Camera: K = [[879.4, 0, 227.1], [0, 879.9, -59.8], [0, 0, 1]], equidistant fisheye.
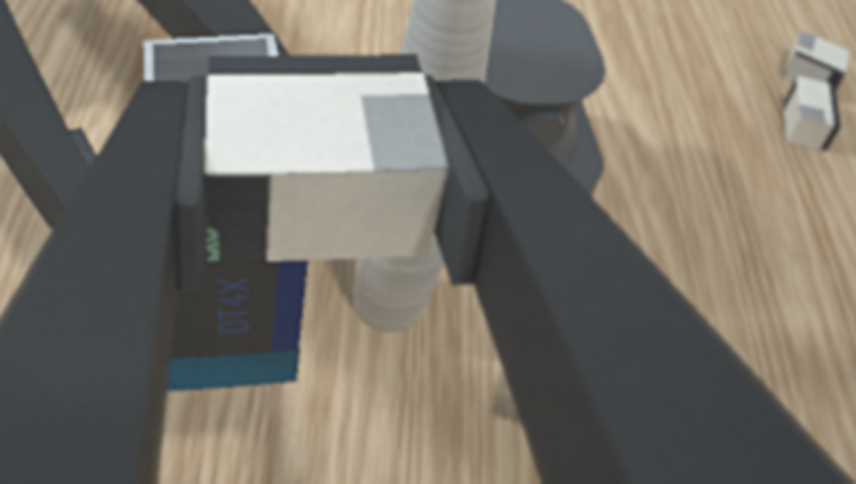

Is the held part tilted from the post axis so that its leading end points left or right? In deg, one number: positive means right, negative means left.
0
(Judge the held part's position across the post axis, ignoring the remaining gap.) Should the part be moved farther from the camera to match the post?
Yes
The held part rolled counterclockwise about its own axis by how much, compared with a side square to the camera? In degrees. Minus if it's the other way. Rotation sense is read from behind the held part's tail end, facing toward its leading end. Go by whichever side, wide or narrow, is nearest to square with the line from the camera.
+8
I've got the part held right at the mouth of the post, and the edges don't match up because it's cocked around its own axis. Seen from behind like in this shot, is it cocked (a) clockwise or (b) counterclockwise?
a
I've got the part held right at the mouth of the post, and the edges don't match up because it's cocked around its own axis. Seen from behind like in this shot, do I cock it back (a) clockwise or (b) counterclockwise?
b
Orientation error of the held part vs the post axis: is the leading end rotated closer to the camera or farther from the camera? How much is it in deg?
0°
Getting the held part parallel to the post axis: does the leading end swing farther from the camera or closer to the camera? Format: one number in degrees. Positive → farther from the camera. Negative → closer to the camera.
0
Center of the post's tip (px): [212, 66]
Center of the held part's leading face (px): [313, 199]
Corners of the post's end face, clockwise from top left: [144, 41], [273, 34], [286, 93], [145, 101]
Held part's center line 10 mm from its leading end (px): [319, 131]
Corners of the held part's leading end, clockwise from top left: [210, 145], [402, 142], [427, 257], [208, 262]
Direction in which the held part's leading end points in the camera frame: [0.00, 0.86, 0.51]
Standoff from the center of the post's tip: 0.1 mm
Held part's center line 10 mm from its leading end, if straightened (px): [319, 131]
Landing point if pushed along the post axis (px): [312, 200]
